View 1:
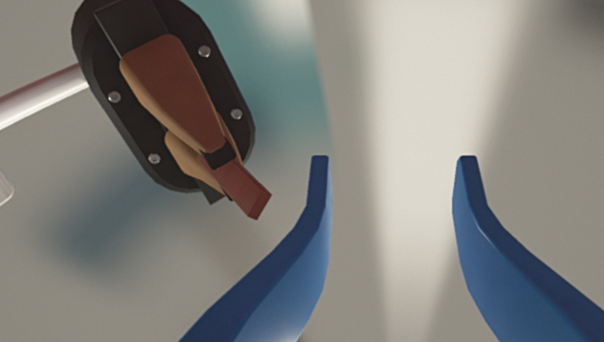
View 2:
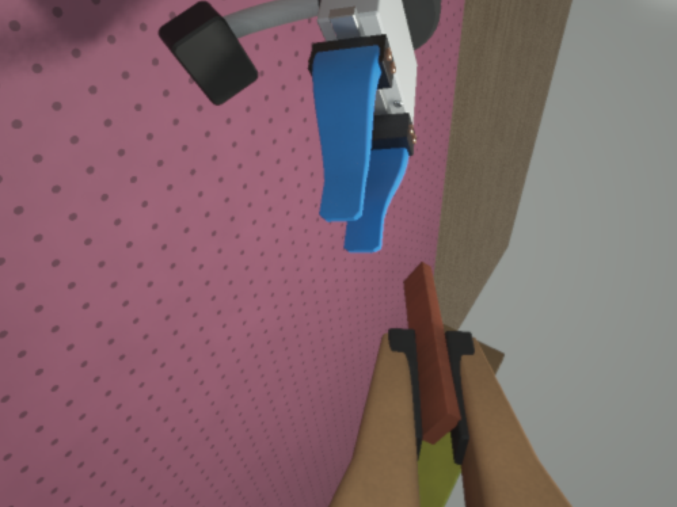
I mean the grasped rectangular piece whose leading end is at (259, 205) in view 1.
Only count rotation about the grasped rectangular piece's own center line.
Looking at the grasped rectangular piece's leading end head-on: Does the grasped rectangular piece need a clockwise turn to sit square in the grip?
Yes

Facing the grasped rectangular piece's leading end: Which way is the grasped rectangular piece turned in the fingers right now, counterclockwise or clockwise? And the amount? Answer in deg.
Counterclockwise, 32 degrees

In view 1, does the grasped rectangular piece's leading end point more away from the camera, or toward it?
Toward
